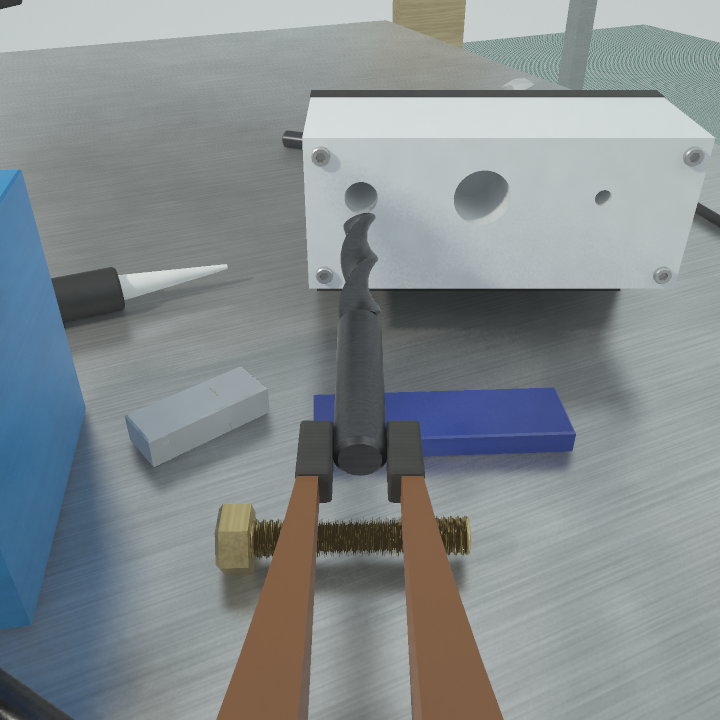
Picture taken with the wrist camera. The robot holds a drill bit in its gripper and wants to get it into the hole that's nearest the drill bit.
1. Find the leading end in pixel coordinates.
x=359, y=221
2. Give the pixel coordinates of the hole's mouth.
x=361, y=198
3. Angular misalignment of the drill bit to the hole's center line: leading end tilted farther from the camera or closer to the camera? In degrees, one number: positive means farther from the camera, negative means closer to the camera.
-2
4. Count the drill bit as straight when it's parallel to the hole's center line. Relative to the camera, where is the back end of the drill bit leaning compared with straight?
Away from the camera
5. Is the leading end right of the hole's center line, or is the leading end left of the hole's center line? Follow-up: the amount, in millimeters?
Left, 1 mm
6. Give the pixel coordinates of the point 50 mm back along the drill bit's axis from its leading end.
x=359, y=312
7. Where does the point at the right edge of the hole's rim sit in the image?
x=377, y=198
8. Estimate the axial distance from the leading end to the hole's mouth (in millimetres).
17 mm
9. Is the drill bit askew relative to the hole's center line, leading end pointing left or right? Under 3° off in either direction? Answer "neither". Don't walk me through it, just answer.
neither
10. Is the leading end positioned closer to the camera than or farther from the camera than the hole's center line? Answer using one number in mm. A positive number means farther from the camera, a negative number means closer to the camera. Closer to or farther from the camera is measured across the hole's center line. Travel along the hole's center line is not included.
0
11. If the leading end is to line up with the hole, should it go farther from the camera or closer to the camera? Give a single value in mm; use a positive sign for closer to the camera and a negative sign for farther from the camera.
0
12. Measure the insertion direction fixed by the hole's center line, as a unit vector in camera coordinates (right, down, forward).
[0.00, -0.57, 0.82]
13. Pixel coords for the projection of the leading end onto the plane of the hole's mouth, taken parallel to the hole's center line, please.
x=359, y=199
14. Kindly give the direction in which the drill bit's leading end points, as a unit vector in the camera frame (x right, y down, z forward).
[0.00, -0.60, 0.80]
